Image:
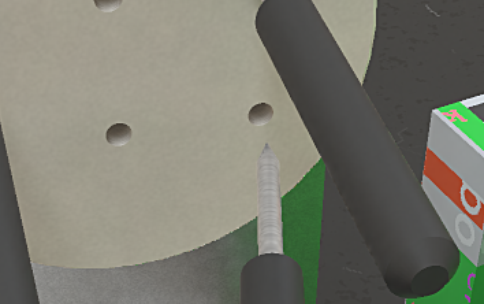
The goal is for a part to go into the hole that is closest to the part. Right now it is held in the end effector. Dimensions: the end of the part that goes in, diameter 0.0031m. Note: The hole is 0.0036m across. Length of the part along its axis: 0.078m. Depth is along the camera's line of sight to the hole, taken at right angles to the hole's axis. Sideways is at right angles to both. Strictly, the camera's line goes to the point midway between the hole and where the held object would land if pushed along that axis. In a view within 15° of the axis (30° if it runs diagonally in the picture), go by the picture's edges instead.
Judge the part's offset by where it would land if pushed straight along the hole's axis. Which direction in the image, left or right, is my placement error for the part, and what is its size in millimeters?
Left, 0.9 mm

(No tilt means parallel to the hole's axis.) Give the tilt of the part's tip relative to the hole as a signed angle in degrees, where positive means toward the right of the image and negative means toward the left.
+12.7°

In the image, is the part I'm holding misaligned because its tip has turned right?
Yes

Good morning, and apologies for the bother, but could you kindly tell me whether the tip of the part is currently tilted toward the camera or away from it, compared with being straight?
Away

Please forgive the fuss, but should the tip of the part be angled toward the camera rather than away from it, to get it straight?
Yes

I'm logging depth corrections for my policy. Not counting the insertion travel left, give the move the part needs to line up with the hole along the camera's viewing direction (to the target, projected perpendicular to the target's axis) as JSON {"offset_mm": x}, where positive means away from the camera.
{"offset_mm": -0.8}
